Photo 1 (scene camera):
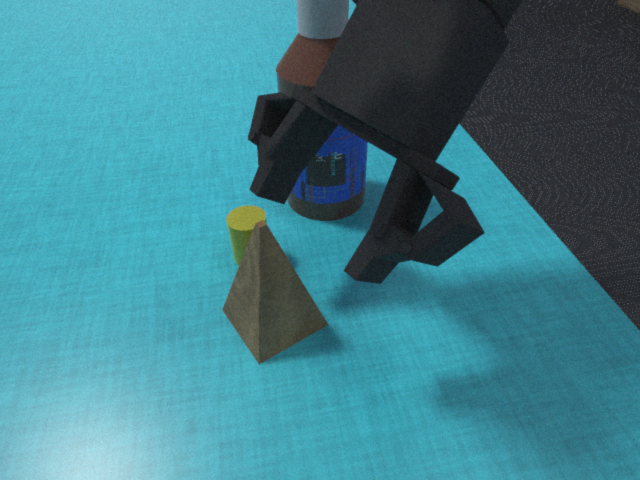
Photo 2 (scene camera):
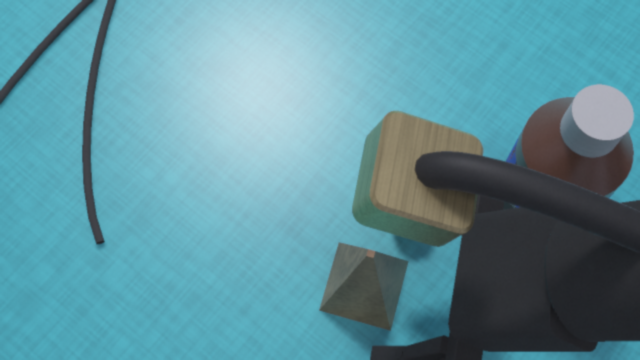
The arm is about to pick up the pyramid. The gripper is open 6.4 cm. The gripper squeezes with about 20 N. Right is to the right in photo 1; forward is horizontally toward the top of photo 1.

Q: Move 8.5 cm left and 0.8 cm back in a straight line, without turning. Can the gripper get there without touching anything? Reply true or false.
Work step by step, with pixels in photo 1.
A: Path of the gripper's tip: (310, 233) to (121, 247)
Height above the table: 6.2 cm to 6.2 cm
Nothing is in the way.
Answer: true
